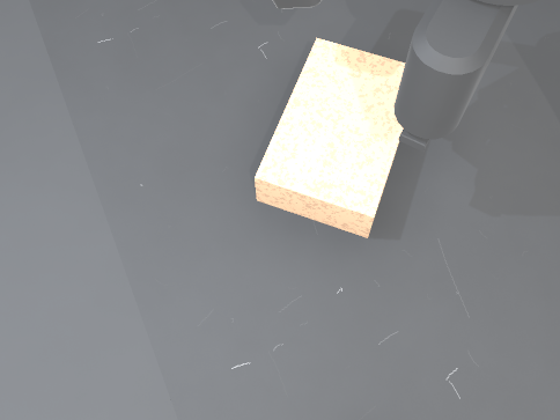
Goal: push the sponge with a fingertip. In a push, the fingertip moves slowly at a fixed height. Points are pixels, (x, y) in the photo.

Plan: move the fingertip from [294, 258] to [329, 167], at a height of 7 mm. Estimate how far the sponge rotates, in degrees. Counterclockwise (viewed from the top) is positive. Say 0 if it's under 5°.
0
